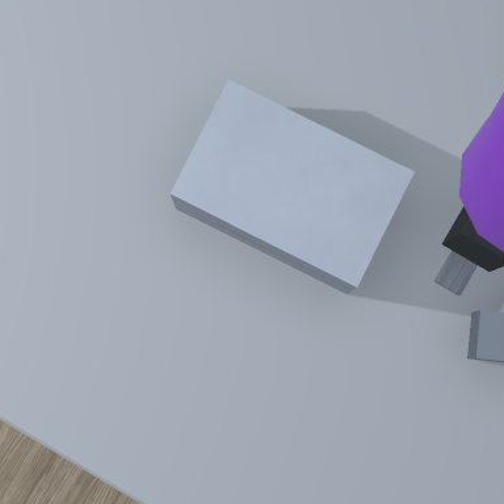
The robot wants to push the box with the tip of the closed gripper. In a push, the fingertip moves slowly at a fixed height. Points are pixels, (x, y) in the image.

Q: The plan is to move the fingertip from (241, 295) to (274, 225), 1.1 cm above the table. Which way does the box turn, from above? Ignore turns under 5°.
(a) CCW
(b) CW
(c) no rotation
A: c
